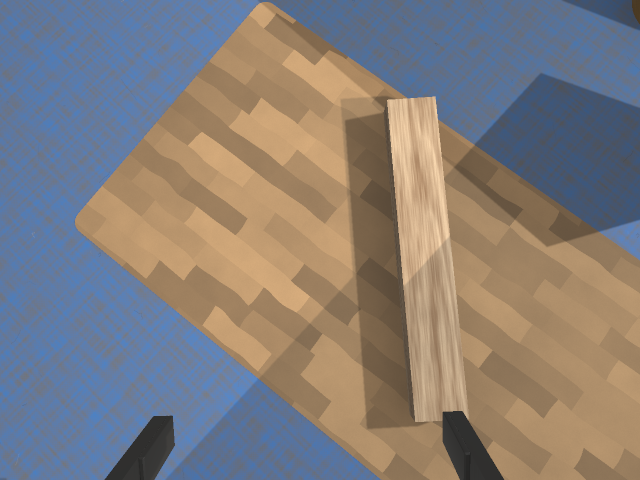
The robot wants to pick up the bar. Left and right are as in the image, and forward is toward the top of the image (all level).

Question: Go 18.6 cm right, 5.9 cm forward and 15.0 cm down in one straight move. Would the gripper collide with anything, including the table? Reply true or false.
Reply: false
